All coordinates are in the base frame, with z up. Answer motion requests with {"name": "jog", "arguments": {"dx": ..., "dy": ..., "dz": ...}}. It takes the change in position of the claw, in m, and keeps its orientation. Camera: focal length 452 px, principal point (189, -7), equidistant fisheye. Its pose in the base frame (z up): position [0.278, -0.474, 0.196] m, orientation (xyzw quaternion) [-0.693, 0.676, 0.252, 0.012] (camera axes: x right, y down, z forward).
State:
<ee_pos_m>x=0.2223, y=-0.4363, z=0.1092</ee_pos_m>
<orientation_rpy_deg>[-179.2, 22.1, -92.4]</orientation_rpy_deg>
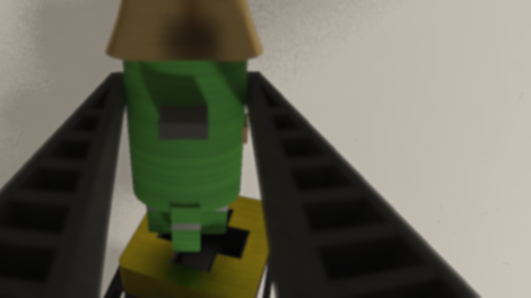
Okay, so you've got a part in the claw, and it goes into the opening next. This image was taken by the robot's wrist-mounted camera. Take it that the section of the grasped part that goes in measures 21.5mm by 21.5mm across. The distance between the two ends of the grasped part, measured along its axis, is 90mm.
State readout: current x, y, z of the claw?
x=0.2223, y=-0.4363, z=0.1092
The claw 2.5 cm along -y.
{"name": "jog", "arguments": {"dx": 0.0000, "dy": -0.0250, "dz": 0.0000}}
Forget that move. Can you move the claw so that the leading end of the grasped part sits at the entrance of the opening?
{"name": "jog", "arguments": {"dx": -0.0092, "dy": -0.0029, "dz": -0.0053}}
